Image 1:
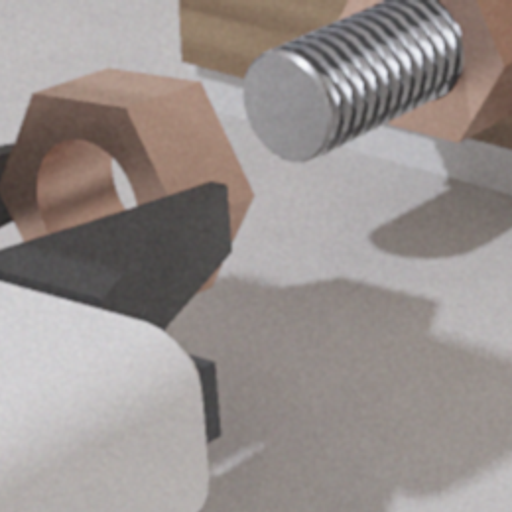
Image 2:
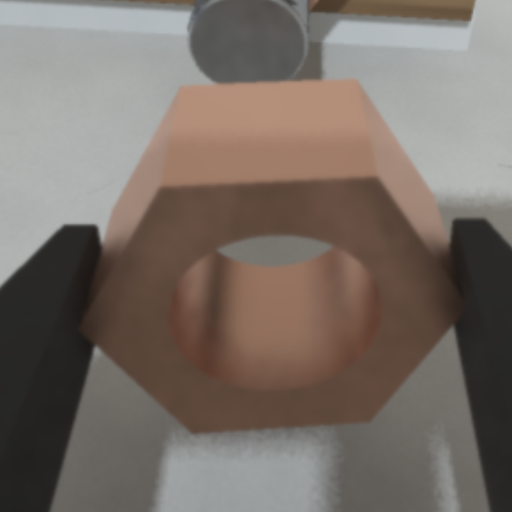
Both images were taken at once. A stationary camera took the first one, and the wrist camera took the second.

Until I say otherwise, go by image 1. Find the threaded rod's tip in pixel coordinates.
(284, 108)
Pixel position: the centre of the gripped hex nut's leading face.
(161, 177)
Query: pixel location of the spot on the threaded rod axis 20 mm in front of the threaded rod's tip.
(203, 146)
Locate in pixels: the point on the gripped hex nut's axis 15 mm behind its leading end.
(95, 203)
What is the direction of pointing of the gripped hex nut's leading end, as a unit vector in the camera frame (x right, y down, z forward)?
[0.65, -0.35, 0.67]
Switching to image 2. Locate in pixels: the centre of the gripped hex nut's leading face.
(274, 200)
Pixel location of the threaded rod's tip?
(247, 45)
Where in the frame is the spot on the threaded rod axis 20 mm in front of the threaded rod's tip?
(237, 123)
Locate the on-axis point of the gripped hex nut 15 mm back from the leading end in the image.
(276, 301)
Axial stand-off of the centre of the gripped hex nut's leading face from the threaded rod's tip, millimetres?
36 mm
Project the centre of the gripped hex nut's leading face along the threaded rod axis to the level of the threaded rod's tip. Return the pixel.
(284, 38)
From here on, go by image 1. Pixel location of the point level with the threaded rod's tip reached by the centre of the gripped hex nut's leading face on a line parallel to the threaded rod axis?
(310, 106)
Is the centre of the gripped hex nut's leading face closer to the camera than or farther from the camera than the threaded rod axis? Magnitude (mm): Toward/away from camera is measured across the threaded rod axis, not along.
Closer, 6 mm
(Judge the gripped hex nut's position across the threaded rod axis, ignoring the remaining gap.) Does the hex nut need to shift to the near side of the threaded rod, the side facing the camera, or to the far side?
far
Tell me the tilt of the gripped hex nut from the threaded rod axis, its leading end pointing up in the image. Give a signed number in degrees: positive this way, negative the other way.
-3
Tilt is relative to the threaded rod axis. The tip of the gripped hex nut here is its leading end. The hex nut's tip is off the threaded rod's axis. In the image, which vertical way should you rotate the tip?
Up
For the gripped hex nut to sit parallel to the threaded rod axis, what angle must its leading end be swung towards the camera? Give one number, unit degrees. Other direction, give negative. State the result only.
+5
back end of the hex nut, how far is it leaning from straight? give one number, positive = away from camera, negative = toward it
-5°
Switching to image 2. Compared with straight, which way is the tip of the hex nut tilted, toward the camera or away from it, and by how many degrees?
Away from the camera, 5°
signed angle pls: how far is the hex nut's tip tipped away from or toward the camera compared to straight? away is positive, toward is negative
+5°
